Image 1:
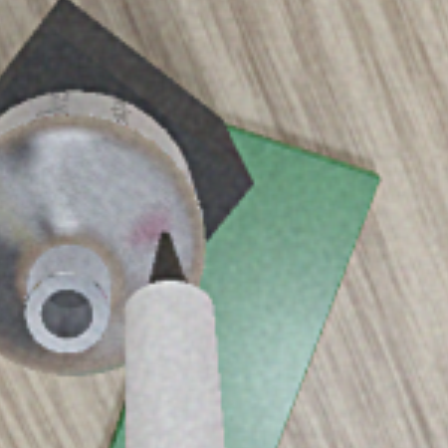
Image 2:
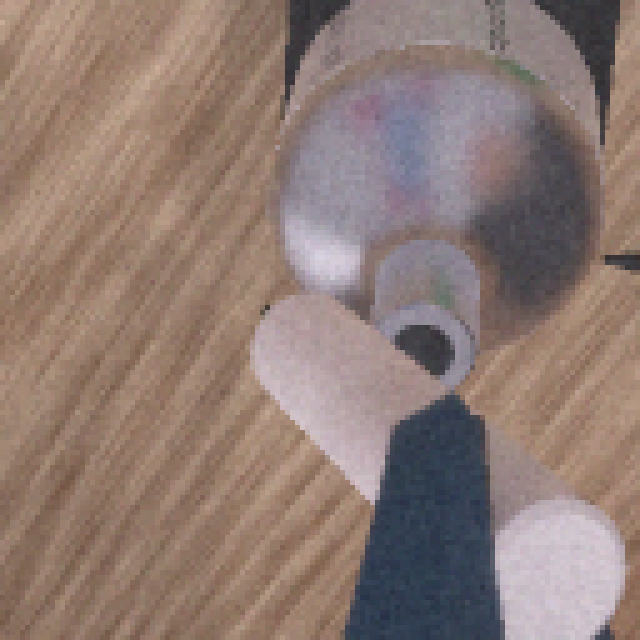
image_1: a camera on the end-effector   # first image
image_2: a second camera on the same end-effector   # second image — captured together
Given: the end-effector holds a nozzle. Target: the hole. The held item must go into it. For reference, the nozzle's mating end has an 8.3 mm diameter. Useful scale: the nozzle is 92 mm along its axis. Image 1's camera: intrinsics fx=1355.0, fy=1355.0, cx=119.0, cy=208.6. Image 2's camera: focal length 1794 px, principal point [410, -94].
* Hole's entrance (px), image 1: [67, 314]
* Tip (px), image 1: [165, 234]
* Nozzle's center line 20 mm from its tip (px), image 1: [169, 324]
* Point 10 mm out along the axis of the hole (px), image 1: [65, 333]
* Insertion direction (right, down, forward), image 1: [-0.01, -0.24, 0.97]
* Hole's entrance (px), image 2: [421, 352]
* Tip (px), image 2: [267, 312]
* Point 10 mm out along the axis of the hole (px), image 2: [417, 395]
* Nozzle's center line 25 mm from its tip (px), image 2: [323, 364]
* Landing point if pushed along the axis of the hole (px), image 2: [267, 310]
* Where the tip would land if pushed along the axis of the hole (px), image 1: [165, 233]

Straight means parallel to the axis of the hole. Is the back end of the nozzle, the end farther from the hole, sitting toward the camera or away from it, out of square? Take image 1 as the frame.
Away from it

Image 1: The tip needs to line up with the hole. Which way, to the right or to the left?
Left

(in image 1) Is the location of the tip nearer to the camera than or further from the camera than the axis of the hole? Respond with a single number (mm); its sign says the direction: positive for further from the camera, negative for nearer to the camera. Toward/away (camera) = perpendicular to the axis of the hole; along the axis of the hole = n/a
-13.5

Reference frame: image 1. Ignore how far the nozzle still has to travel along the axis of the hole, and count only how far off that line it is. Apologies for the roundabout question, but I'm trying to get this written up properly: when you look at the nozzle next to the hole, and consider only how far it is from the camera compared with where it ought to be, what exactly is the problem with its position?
It's too close to the camera

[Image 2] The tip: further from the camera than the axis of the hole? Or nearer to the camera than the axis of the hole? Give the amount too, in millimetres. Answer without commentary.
2.5 mm nearer
